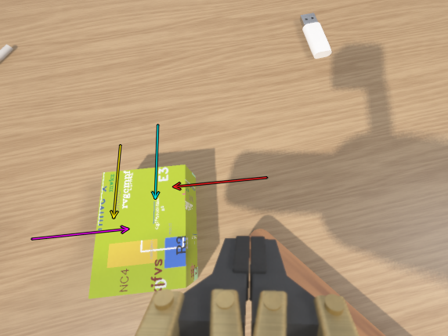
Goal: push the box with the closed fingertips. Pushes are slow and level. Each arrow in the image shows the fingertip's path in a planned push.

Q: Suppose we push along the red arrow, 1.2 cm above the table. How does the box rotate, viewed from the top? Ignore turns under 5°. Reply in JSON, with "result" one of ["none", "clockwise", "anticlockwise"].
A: {"result": "anticlockwise"}
